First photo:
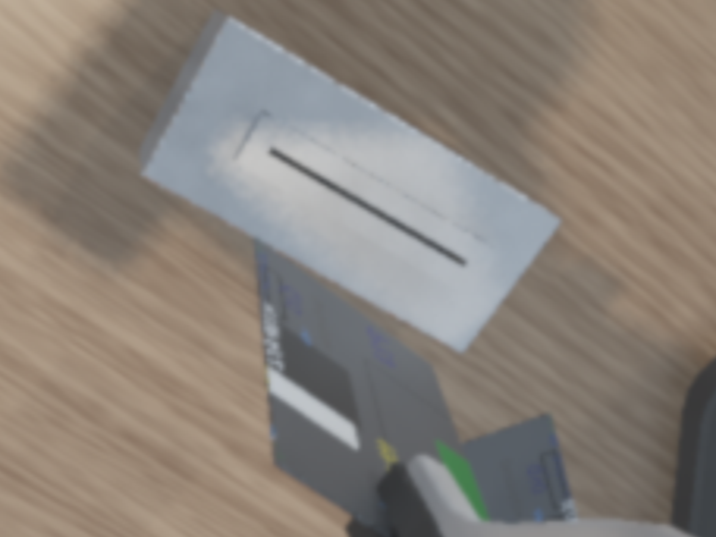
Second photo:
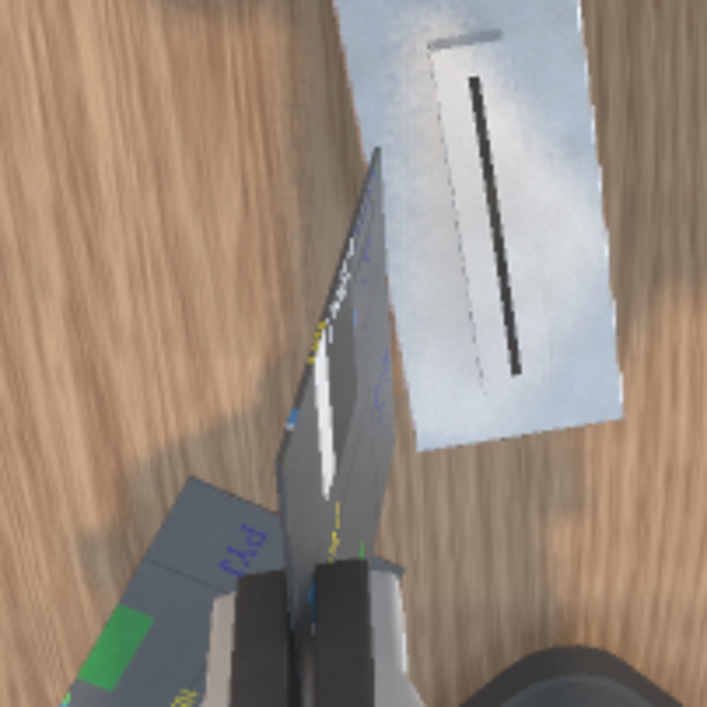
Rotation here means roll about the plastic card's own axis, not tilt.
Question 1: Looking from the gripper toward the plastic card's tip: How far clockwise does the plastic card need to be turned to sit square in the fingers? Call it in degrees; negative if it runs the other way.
-7
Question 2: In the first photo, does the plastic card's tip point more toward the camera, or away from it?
away
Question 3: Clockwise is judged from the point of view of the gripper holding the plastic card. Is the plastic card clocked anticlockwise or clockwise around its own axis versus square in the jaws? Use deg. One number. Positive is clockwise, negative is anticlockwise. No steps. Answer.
7
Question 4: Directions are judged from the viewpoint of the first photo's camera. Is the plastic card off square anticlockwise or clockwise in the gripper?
clockwise
